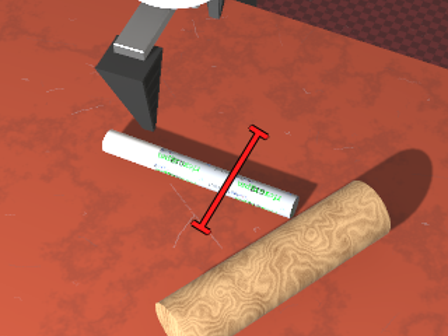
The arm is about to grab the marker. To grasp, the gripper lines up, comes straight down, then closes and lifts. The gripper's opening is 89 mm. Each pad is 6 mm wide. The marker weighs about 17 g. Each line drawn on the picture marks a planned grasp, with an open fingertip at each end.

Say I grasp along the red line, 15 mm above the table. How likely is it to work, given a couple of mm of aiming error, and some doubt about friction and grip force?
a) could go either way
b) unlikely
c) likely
b
